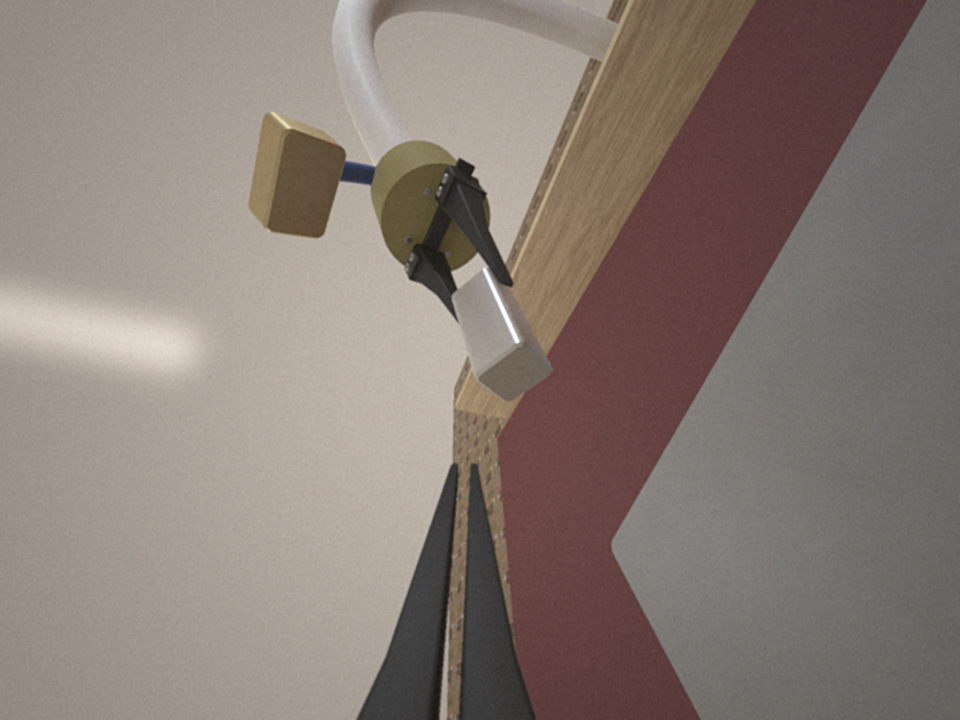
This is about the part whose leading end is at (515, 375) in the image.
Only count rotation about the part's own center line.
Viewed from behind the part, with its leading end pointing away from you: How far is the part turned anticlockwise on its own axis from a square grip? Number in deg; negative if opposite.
22.6
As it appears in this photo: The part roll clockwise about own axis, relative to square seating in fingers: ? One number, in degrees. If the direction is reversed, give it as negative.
22.6
